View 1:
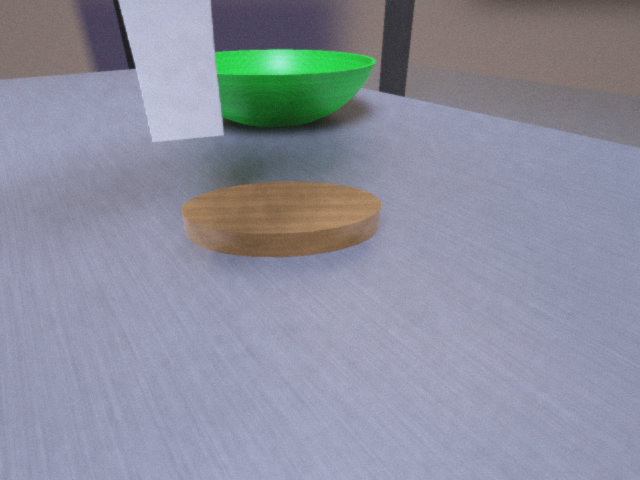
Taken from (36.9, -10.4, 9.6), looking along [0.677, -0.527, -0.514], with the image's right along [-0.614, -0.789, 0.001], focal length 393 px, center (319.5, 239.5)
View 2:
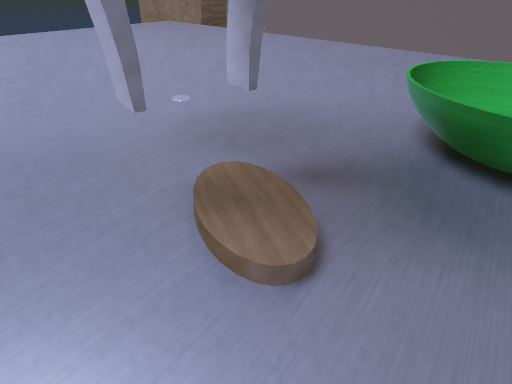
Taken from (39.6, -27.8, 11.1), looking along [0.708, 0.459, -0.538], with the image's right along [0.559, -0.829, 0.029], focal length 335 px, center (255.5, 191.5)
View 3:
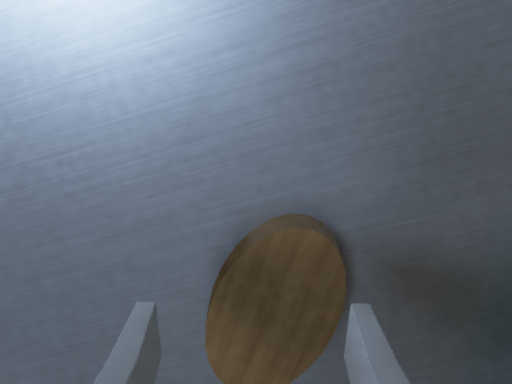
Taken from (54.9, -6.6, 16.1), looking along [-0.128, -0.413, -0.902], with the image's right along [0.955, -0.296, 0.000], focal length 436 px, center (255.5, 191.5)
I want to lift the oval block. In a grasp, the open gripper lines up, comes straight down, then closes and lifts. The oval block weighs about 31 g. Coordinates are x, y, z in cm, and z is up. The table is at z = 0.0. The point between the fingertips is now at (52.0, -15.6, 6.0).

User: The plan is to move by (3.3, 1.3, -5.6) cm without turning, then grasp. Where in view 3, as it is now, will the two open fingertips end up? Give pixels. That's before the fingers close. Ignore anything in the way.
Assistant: (250, 185) and (394, 187)

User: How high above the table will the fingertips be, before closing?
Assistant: 0.4 cm

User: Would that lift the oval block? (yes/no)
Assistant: no

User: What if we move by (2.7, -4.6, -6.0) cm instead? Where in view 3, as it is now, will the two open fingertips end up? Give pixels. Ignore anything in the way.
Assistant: (276, 295) and (399, 296)
